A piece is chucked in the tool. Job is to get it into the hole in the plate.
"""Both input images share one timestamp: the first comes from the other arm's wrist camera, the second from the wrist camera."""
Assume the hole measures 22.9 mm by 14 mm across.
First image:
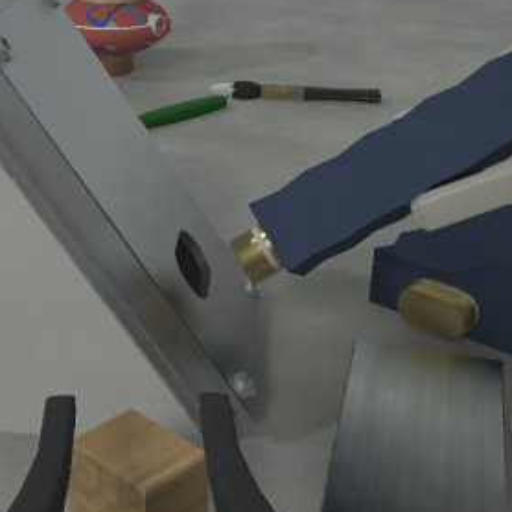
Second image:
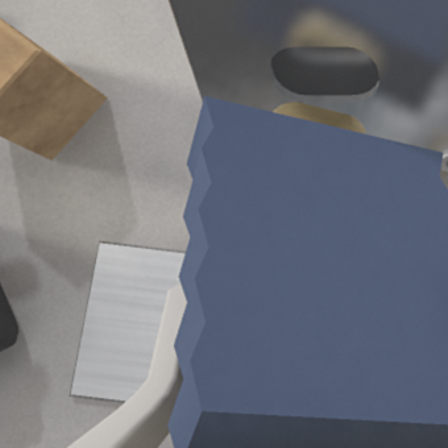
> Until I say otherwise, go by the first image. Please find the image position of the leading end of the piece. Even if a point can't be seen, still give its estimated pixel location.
(243, 263)

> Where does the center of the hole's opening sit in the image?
(193, 263)

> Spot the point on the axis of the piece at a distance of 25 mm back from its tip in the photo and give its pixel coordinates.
(336, 209)

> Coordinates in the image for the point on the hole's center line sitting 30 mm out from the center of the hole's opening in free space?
(302, 203)

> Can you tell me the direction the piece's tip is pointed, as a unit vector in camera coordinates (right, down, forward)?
[-0.85, 0.50, 0.17]

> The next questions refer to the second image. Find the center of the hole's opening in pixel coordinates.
(324, 75)

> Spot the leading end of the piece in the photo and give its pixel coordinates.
(317, 128)

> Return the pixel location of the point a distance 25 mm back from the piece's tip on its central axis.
(324, 213)

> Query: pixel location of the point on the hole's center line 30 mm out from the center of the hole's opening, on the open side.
(305, 169)

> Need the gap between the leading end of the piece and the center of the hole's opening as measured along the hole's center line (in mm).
10.7

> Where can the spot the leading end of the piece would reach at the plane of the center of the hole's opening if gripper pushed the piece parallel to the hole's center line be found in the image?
(323, 97)

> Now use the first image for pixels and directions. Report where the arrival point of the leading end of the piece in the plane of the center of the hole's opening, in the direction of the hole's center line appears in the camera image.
(205, 283)

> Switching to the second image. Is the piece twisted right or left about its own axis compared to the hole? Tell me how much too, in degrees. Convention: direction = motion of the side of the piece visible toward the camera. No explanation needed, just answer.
26 degrees right

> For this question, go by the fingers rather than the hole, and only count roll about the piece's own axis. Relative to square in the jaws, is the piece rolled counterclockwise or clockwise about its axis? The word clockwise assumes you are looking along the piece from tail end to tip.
Clockwise

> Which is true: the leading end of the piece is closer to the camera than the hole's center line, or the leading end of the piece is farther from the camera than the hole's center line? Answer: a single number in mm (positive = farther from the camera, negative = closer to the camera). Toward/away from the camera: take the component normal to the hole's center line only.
+5.6

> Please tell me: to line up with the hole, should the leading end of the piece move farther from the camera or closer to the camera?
Closer

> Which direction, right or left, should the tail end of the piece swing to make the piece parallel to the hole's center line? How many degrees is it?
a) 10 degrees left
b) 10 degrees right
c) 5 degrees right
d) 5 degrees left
a

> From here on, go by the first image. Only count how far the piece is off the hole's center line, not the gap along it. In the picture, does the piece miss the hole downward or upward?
It misses downward in the picture.

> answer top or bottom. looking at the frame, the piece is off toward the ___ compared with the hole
bottom

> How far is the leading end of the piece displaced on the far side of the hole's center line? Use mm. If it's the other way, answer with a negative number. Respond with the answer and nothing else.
+0.9

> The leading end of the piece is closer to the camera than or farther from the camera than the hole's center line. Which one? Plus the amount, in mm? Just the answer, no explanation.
0.9 mm farther
